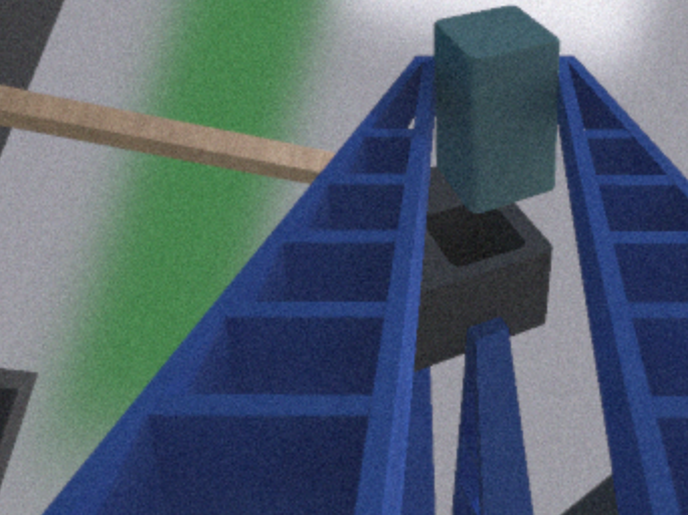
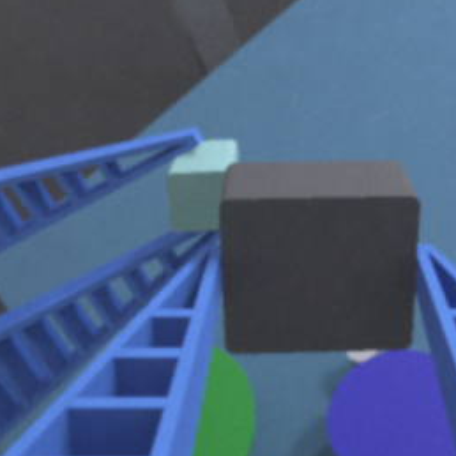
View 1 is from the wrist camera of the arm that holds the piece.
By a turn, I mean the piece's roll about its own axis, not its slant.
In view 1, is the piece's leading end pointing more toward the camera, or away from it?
away
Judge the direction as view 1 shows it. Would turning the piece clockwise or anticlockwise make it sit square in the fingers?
clockwise
